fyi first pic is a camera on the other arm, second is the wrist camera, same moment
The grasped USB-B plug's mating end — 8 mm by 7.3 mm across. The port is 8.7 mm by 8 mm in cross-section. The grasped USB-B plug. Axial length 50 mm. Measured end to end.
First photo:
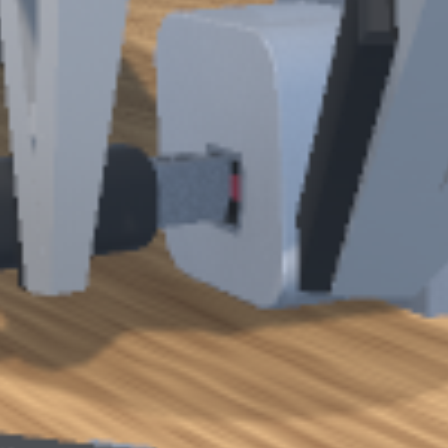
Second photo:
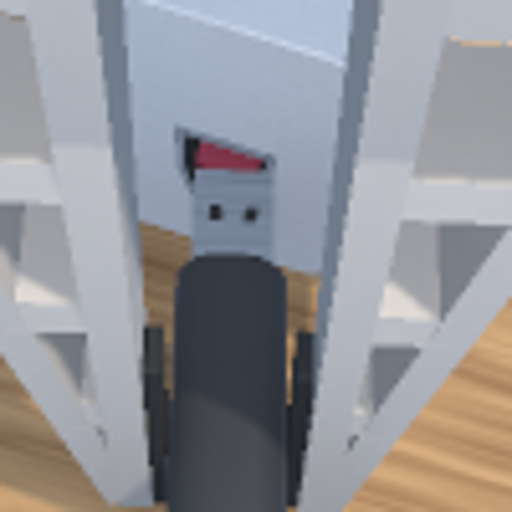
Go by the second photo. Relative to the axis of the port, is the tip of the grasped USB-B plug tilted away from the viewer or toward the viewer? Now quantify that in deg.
6° away

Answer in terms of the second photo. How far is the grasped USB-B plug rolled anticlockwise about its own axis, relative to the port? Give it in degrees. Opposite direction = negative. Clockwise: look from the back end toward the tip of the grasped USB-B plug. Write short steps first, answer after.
Across its tip, its midline runs from [194, 191] to [272, 195]
Matched to the port, that would run from [194, 190] to [272, 195]
So it's rolled about 2° anticlockwise
So: 2

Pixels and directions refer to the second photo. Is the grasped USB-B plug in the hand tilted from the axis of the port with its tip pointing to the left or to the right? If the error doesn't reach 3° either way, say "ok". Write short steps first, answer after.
Tip at [233, 193]
30 mm back along its center line: [227, 447]
If it were straight, that would be at [134, 437]
The difference has a component of 88.4 px to the right
At about 10.65 px/mm, that's 88.4 / 10.65 = 8.3 mm
Its back end leans asin(8.3 / 30) = 16° that way, so its tip points to the left
So: left
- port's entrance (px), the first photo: [225, 189]
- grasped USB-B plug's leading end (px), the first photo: [209, 185]
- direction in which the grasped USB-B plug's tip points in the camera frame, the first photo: [0.76, -0.18, 0.62]
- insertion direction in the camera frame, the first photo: [0.92, -0.15, 0.37]
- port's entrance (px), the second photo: [224, 173]
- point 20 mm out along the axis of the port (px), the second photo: [160, 328]
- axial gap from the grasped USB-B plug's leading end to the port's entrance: 2.8 mm
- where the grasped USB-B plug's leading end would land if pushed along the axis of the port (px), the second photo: [242, 172]
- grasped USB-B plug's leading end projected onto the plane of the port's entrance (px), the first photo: [231, 183]

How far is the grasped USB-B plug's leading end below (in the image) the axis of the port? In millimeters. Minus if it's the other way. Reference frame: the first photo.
-0.7
